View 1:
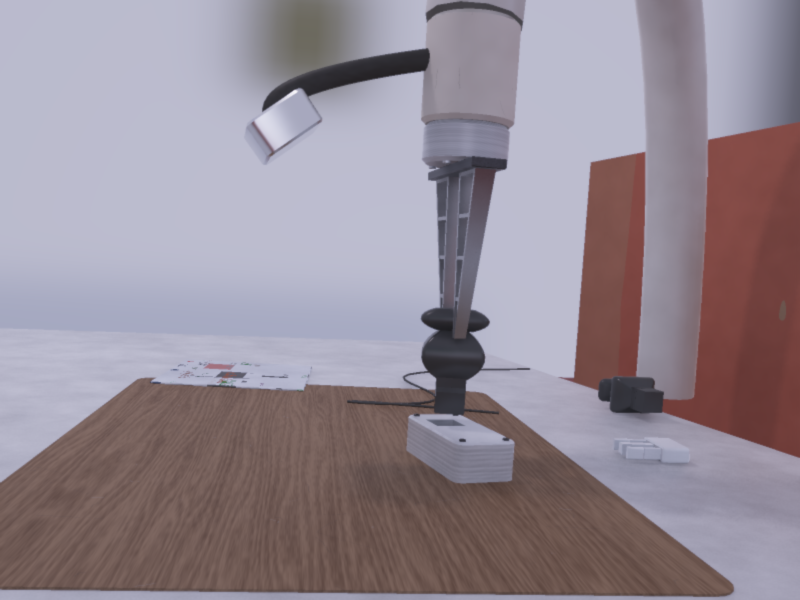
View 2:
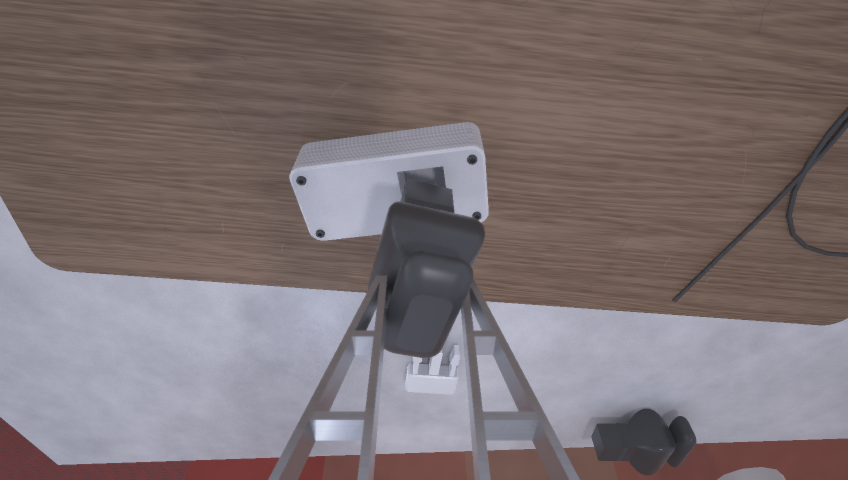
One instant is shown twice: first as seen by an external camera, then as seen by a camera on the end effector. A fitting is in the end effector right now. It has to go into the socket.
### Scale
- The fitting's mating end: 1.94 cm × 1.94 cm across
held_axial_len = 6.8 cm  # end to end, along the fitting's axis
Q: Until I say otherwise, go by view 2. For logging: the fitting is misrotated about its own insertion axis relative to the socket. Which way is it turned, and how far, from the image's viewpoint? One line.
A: clockwise 23.0 degrees
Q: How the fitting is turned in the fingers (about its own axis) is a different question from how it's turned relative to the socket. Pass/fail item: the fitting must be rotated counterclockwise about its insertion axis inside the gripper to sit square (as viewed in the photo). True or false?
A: True
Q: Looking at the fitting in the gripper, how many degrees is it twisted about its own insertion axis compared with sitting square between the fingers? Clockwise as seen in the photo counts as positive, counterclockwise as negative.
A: 15.0°
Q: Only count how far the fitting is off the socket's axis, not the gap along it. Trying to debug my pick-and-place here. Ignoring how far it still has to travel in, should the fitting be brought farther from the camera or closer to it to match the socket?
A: Closer
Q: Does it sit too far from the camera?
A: Yes.
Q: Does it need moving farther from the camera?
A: No.
